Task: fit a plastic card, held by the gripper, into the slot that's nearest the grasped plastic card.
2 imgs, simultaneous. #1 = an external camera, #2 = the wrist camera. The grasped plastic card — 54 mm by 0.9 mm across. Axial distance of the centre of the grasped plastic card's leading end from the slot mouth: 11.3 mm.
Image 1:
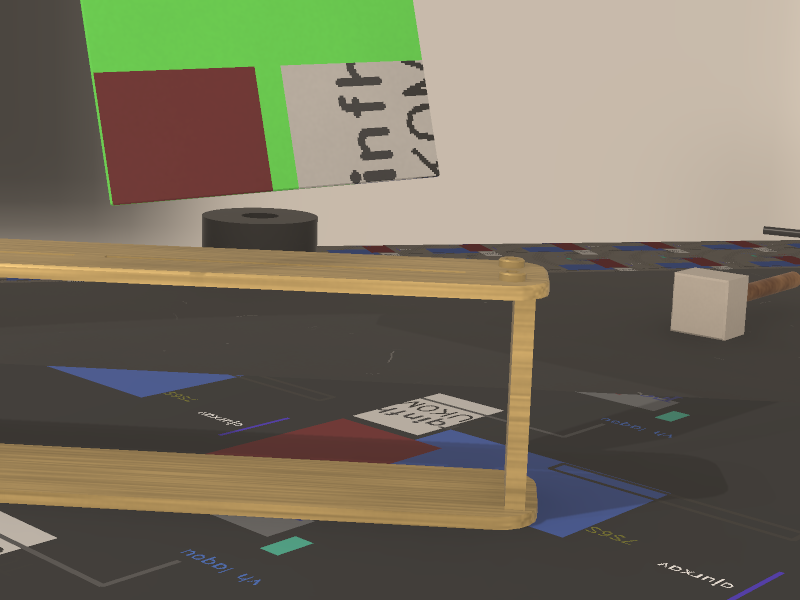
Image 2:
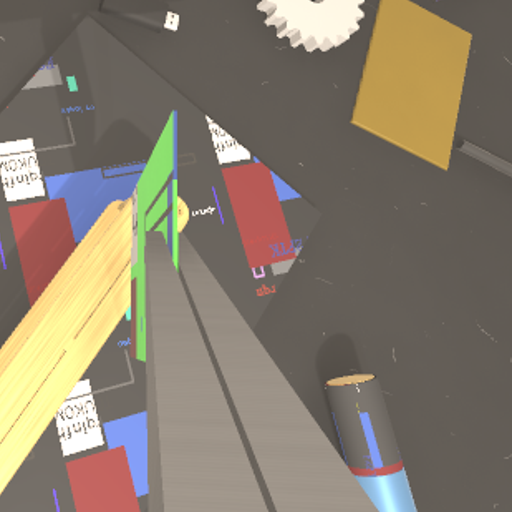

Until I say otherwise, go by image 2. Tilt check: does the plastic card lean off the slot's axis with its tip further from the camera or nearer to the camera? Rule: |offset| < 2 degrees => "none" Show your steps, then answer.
If it were straight, the plastic card would be seen about 23° from end-on
It's seen about 8° from end-on
Its back end leans 23 - 8 = 15° nearer to the camera, so its tip points further from the camera
Answer: Further

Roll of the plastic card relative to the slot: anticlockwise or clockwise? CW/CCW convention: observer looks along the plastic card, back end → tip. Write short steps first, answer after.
Across its tip, its midline runs from (131, 352) to (133, 199)
Matched to the slot, that would run from (86, 335) to (176, 214)
So it's rolled about 36° anticlockwise
Answer: Anticlockwise

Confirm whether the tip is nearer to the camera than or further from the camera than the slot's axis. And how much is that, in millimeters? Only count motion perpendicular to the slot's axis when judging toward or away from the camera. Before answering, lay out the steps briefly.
Image 2: tip at (132, 273), slot at (117, 276)
Image 1: tip at (285, 190), slot at (283, 264)
Let g be the gap along the axis, d the offset away from image 2's camera, and s the offset downward in image 2
s ≈ 0.8 mm
In image 2 it looks 5.1 mm out along the axis: 0.38 g + 0.93 d = 5.1
In image 1 it looks 10.9 mm out along the axis: 0.98 g - 0.12 d - 0.13 s = 10.9
Solving: g = 11.3 mm, d = 0.9 mm
Answer: Further, 0.9 mm

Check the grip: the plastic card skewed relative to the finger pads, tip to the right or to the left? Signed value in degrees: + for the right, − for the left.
0

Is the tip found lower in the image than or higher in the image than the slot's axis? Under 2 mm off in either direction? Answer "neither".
neither

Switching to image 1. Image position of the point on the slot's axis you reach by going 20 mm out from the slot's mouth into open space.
(286, 130)

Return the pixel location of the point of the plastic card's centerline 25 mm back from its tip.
(260, 23)

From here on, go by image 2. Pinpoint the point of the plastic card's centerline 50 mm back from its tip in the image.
(152, 256)

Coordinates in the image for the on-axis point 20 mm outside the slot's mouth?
(139, 269)

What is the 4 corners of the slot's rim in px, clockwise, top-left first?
(155, 219), (158, 221), (76, 337), (72, 335)

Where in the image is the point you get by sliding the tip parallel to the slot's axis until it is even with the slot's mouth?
(120, 277)

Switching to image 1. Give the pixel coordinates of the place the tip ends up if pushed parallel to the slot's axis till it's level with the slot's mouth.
(284, 265)
